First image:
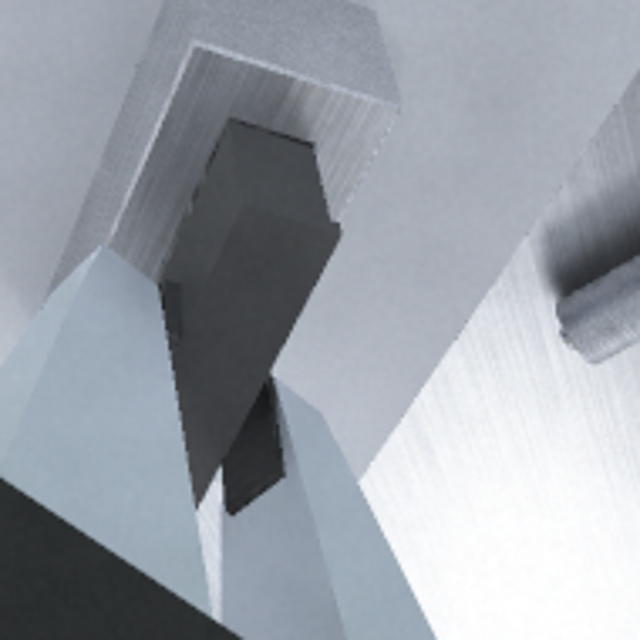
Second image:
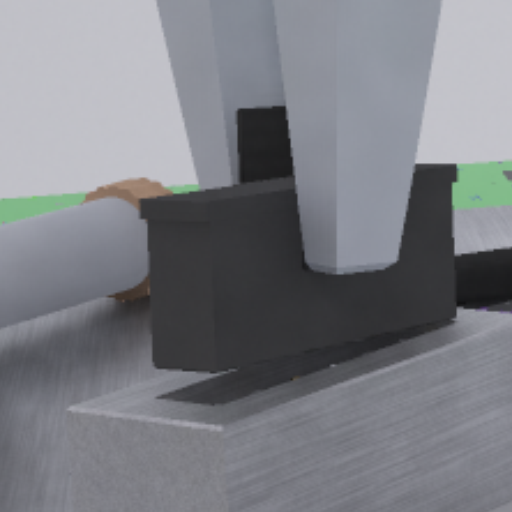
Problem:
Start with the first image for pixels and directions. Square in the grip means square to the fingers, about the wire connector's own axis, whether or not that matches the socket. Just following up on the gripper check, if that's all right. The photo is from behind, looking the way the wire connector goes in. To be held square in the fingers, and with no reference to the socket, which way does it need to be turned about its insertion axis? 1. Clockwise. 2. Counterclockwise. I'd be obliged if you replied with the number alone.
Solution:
1

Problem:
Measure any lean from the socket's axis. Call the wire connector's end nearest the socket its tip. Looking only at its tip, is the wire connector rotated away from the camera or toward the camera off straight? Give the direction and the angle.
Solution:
Away from the camera, 5°
